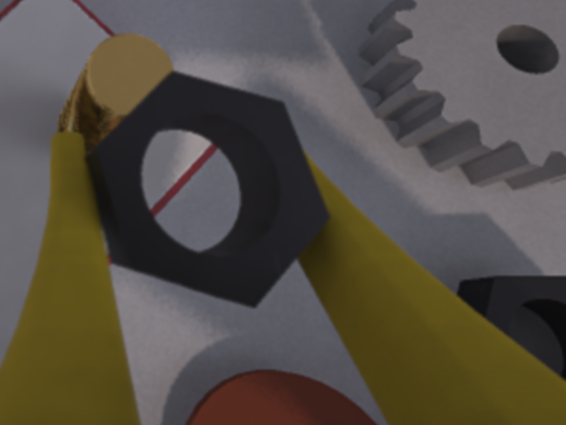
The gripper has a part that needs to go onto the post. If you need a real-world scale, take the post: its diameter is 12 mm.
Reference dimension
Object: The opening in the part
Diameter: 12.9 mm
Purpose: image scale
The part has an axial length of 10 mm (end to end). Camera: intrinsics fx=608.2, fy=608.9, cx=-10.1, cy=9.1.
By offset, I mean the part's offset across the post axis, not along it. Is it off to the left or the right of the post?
right

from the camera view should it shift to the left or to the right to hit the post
to the left

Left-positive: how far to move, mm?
2.7 mm

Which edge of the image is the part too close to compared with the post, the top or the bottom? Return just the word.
bottom

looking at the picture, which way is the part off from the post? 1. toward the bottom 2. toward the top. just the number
1
